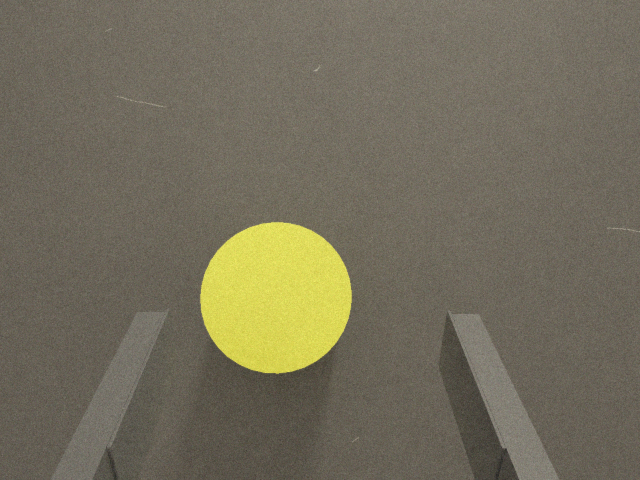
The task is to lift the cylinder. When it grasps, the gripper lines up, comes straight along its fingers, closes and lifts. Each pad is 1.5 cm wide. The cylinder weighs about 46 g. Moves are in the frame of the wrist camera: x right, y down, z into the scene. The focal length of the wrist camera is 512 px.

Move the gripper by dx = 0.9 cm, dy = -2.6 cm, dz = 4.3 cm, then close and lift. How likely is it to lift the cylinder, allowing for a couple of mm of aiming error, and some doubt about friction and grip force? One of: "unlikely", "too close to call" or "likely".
unlikely

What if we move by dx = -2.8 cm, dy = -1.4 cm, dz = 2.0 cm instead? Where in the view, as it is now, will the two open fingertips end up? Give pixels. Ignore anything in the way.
(85, 267) and (315, 269)

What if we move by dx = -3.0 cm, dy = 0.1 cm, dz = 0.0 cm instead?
(35, 341) and (305, 342)
